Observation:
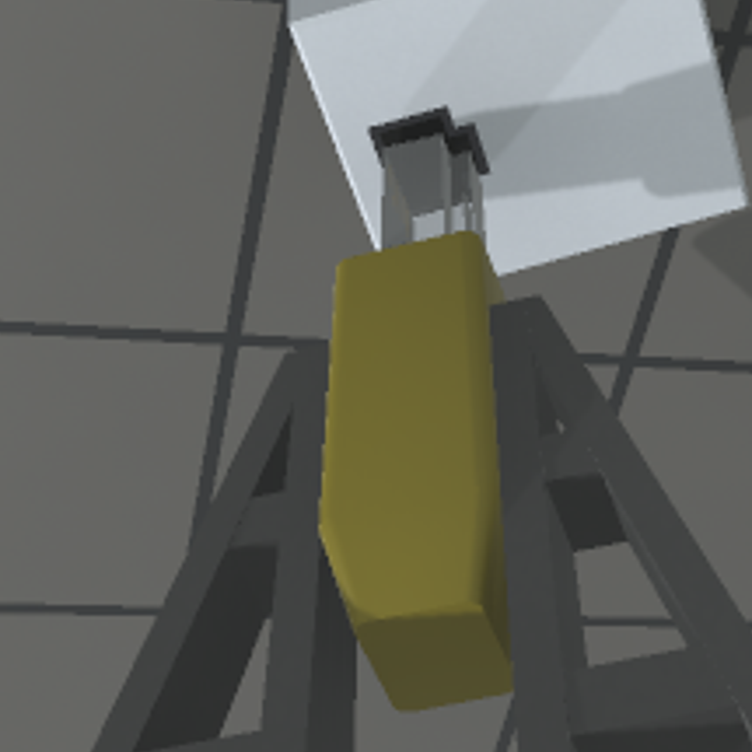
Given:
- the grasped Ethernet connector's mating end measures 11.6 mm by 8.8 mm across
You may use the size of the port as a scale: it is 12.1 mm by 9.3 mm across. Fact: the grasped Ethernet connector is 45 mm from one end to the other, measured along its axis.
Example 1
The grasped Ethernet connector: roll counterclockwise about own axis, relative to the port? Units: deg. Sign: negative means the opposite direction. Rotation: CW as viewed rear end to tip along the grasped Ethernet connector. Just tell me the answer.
2.1

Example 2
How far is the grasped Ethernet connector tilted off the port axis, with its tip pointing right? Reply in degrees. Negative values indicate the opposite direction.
4.7

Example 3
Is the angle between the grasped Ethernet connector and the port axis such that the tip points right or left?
Right

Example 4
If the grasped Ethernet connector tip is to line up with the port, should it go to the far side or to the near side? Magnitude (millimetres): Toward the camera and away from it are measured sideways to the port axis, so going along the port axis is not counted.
0.0 mm

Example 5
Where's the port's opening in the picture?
(424, 164)

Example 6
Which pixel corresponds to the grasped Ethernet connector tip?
(427, 178)

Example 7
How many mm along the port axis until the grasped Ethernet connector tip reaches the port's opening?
2.0 mm

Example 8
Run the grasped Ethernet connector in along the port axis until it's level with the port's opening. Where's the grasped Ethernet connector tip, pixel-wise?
(426, 164)
